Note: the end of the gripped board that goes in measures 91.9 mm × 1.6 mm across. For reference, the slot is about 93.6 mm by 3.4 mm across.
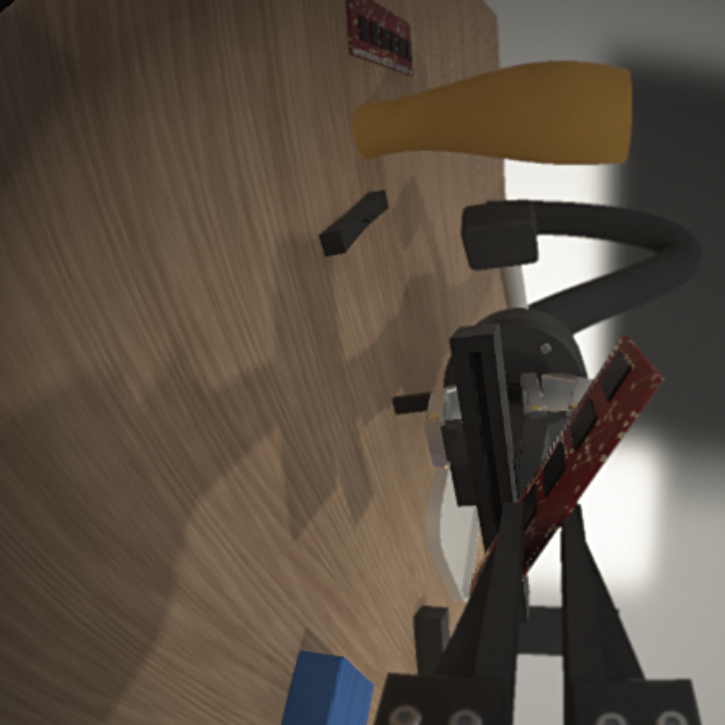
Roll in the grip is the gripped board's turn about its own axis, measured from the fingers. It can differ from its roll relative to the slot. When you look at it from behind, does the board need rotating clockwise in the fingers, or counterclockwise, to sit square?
counterclockwise
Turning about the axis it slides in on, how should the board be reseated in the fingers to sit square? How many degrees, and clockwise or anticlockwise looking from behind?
28 degrees anticlockwise
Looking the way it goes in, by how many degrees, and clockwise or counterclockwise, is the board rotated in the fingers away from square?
It's rotated 28° clockwise away from square.
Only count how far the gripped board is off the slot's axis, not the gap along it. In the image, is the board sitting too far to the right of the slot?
Yes
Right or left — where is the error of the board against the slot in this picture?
Right
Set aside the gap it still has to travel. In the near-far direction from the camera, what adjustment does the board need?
Move it farther from the camera.
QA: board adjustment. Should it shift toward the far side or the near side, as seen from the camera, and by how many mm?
Far side, 13.2 mm
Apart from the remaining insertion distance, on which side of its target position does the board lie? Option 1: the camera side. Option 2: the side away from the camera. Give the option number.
1
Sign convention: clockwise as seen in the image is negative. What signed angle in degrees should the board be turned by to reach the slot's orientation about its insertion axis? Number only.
33
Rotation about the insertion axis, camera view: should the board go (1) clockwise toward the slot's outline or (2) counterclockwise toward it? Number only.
2
